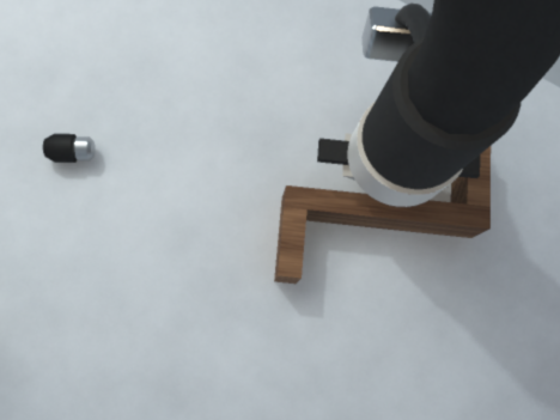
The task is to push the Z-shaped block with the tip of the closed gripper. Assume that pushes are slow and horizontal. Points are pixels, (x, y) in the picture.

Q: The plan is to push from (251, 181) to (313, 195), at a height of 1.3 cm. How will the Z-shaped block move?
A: It slides along with almost no turn.

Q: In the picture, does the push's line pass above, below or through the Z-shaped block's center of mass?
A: Through it

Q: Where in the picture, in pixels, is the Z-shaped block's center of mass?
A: (381, 212)

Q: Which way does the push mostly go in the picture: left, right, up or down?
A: right
